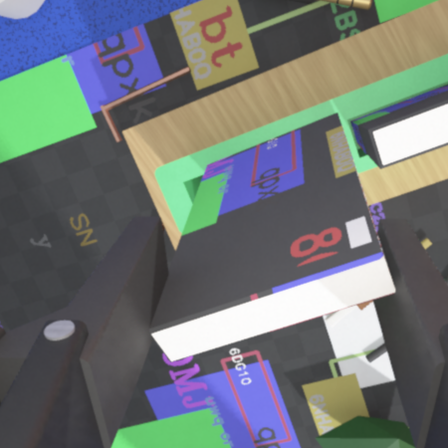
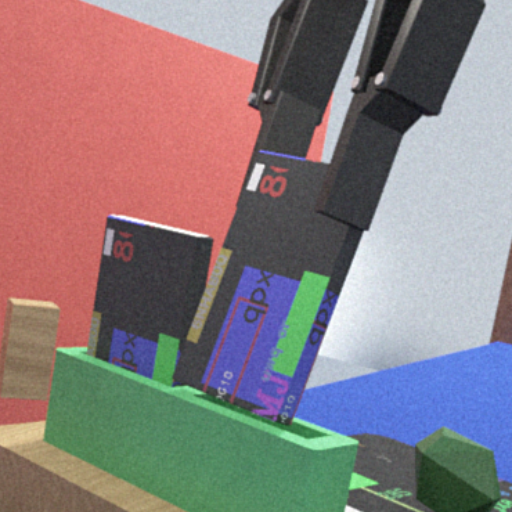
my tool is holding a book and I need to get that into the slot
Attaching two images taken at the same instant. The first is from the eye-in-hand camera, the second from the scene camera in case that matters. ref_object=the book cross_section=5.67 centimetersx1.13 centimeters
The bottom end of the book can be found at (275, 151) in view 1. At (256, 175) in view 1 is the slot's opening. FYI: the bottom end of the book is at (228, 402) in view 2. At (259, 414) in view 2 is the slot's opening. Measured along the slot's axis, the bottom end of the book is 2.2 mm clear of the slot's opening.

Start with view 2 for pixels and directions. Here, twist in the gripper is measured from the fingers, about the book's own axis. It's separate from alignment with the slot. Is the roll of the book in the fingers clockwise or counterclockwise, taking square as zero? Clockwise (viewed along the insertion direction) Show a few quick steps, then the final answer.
Across its tip, its midline runs from (179, 382) to (282, 424)
Square in the fingers, that would run from (198, 389) to (262, 417)
So it's rolled about 23° counterclockwise
Answer: counterclockwise
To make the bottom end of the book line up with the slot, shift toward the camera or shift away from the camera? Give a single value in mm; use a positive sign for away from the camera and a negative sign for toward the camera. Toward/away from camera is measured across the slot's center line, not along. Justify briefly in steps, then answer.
Tip at (228, 402), slot at (259, 414)
Gap along the axis ≈ 2.2 mm
Pushed straight in, it lands at (227, 407)
Its miss has a component of 1.2 px away from the camera
Scale that way ≈ 0.59 px/mm
Offset = 1.2 / 0.59 = 2.0 mm
Answer: -2.0
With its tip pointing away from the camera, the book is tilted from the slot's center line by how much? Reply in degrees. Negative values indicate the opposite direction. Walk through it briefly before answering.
If it were straight, the book would be seen about 77° from end-on
It's seen about 88° from end-on
Its back end leans 88 - 77 = 11° away from the camera, so its tip points toward the camera
Answer: -11
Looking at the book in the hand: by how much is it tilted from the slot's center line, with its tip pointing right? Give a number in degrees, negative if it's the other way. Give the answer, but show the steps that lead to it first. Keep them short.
Tip at (228, 402)
50 mm back along its center line: (272, 288)
If it were straight, that would be at (249, 282)
The difference has a component of 22.9 px right
At about 2.47 px/mm, that's 22.9 / 2.47 = 9.3 mm
Its back end leans asin(9.3 / 50) = 11° that way, so its tip points left
Answer: -11
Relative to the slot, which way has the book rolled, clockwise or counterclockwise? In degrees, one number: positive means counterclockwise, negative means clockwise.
1
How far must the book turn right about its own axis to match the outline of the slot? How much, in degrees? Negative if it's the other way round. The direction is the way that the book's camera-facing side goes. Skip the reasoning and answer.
-1
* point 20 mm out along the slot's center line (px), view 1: (248, 182)
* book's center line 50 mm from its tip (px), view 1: (273, 205)
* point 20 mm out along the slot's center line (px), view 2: (267, 366)
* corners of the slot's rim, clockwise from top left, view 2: (191, 394), (216, 392), (331, 435), (307, 439)
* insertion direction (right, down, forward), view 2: [-0.16, 0.97, 0.16]
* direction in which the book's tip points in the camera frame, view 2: [-0.36, 0.93, -0.04]
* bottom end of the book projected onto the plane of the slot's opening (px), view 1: (276, 150)
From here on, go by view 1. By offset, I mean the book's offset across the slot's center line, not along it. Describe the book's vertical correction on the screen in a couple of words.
Move it down
